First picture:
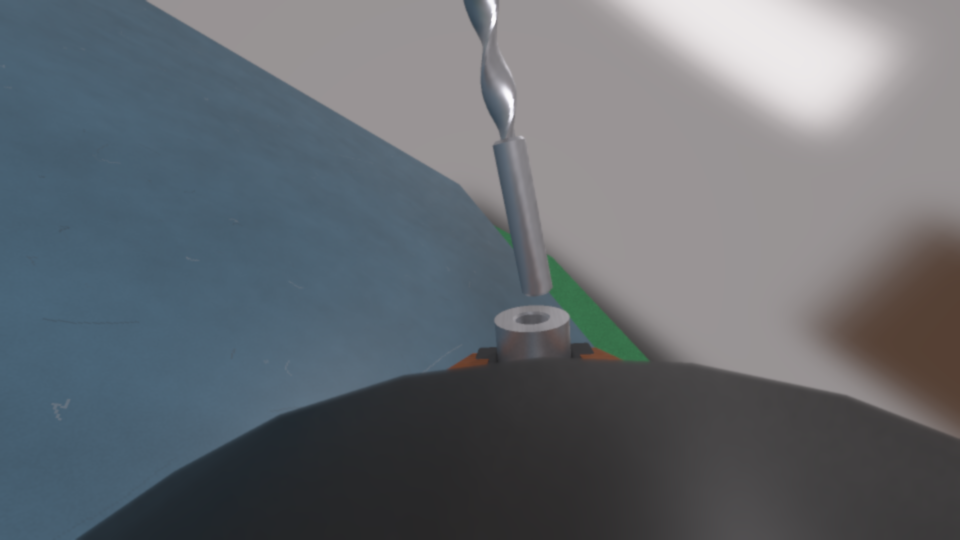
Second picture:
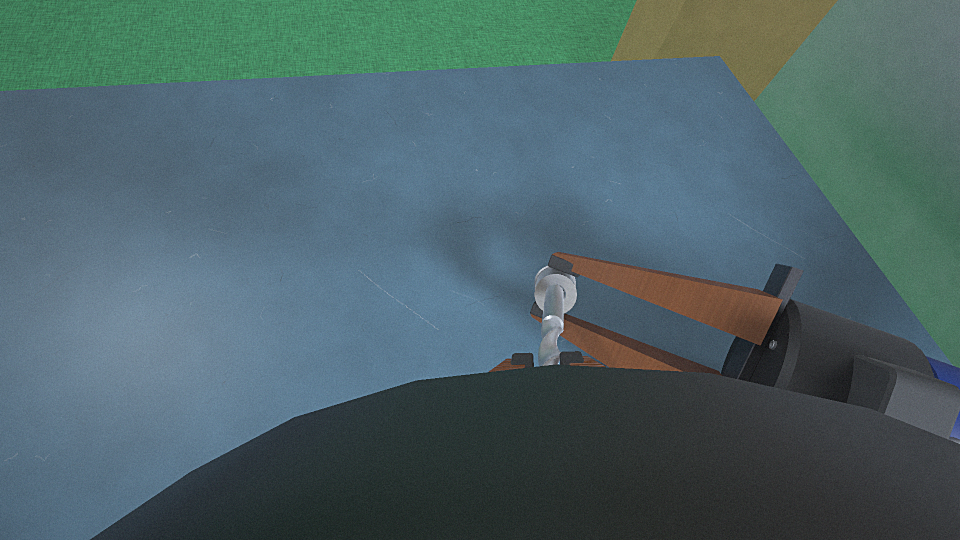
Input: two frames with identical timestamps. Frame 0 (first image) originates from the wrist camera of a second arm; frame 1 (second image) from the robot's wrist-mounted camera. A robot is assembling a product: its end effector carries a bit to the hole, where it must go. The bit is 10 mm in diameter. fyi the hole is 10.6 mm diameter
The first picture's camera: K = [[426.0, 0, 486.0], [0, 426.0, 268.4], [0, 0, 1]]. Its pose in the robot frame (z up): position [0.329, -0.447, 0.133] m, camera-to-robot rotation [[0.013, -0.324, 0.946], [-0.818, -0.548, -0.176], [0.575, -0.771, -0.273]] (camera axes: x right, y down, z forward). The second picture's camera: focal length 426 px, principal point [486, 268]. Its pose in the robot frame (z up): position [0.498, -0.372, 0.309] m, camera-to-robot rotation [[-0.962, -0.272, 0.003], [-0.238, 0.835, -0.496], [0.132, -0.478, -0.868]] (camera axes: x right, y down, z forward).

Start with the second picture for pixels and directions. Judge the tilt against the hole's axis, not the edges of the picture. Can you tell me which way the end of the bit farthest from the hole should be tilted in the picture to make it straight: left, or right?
Right

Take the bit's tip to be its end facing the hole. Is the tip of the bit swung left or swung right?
It's swung right.

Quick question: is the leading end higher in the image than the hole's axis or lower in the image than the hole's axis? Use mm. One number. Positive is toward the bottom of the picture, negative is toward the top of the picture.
-3

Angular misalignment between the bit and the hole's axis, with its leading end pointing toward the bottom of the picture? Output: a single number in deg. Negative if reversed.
-7
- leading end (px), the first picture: [537, 292]
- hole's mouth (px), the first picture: [531, 317]
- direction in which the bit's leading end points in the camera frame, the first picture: [0.21, 0.95, 0.23]
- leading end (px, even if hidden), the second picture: [554, 292]
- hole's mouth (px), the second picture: [555, 294]
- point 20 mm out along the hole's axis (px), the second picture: [556, 302]
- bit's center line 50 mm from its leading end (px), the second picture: [552, 327]
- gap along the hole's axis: 8 mm
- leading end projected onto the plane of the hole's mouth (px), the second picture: [554, 289]
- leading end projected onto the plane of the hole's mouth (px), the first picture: [539, 315]

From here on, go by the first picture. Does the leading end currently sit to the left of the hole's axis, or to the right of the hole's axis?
right

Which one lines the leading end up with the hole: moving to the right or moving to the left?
left
